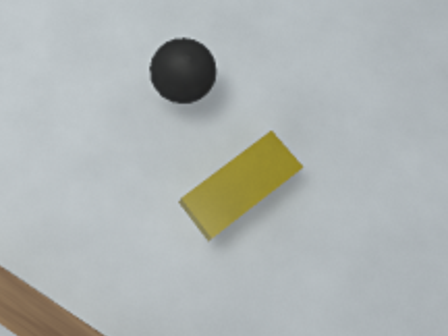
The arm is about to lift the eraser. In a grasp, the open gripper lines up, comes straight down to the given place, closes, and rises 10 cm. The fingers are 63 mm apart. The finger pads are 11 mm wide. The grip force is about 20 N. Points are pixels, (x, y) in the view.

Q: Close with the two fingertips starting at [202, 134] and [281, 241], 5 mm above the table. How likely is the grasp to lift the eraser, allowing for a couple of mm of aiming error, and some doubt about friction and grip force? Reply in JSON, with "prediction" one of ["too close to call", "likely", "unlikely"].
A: {"prediction": "likely"}
